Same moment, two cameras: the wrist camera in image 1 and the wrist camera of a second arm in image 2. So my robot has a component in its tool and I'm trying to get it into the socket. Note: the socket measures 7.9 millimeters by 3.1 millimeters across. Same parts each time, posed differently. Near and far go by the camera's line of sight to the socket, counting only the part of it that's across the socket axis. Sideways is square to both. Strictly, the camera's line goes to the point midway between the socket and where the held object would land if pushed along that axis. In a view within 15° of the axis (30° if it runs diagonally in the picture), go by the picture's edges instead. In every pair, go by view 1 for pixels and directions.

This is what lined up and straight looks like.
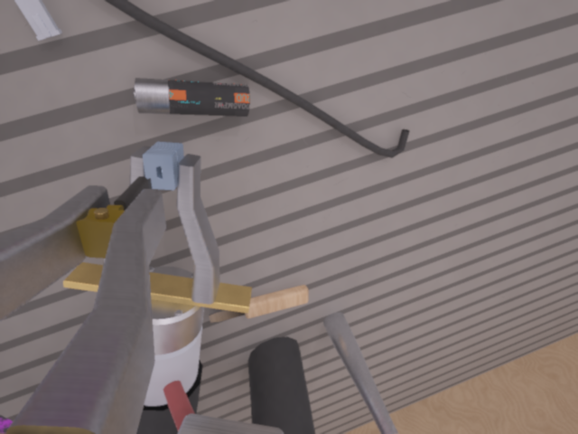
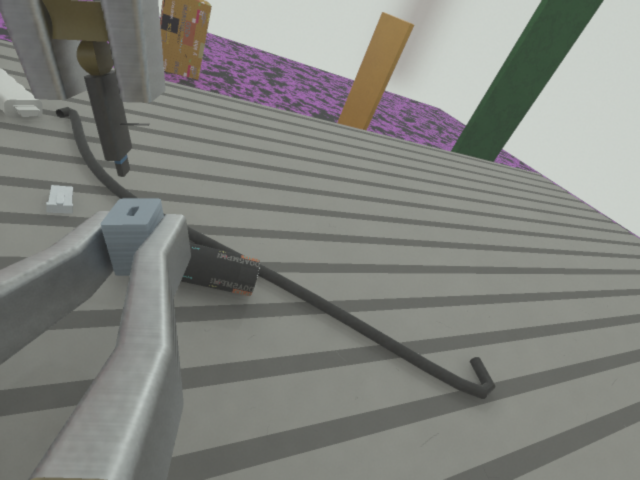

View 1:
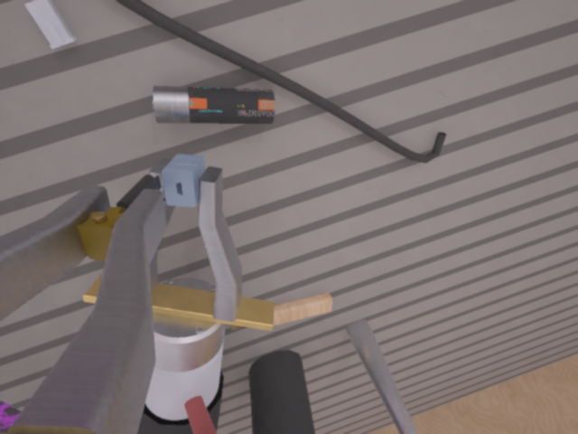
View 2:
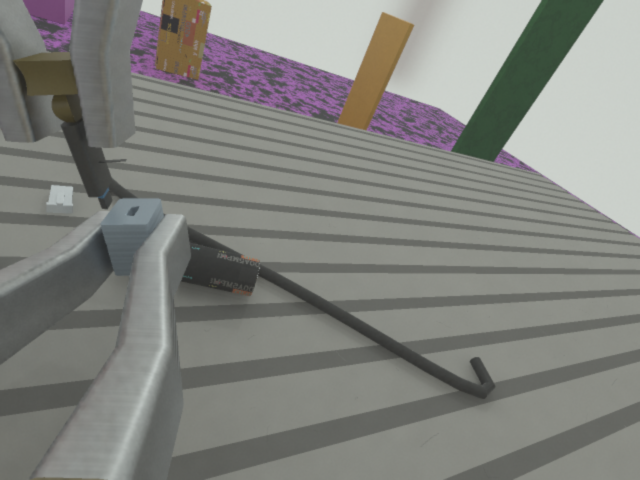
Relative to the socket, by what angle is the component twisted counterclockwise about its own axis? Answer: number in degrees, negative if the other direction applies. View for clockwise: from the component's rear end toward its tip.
3.8
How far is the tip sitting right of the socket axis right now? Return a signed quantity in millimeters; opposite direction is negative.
-10.9
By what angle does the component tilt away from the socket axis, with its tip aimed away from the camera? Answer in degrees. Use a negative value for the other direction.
-3.9

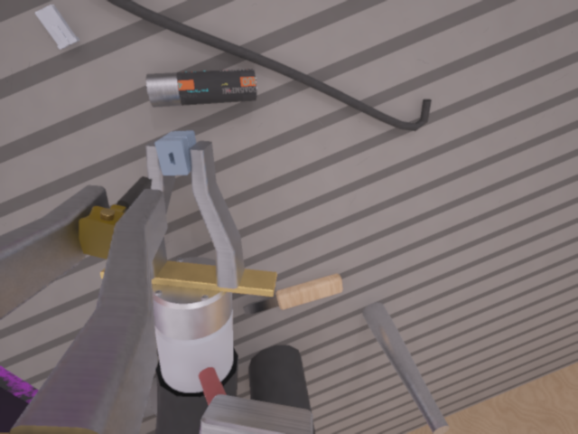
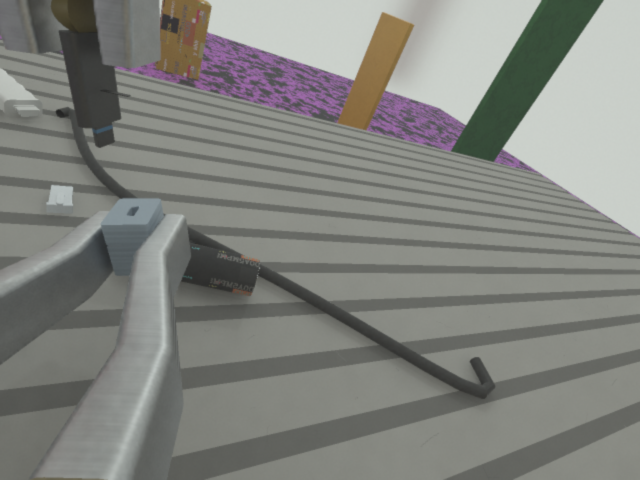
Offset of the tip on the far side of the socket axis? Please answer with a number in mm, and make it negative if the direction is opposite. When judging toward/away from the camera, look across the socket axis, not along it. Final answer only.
4.4
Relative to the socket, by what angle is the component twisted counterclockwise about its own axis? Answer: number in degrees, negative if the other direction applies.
-21.0
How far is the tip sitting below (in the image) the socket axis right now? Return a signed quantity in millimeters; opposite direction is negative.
2.2
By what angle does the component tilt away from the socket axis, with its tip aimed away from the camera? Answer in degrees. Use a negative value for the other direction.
3.2

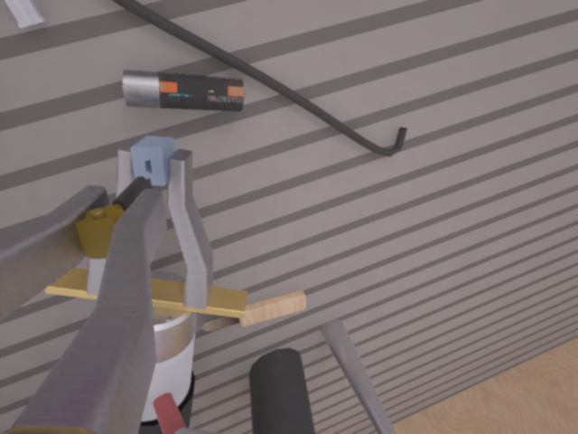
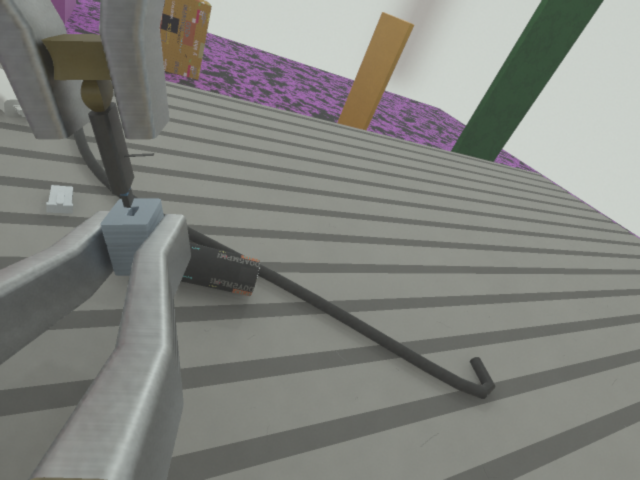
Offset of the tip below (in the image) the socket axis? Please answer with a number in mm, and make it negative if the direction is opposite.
7.2
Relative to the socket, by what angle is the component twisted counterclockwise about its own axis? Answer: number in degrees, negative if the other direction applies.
7.5
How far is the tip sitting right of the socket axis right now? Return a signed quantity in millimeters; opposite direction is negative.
1.6
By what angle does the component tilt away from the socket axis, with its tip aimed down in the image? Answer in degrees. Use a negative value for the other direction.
-2.0
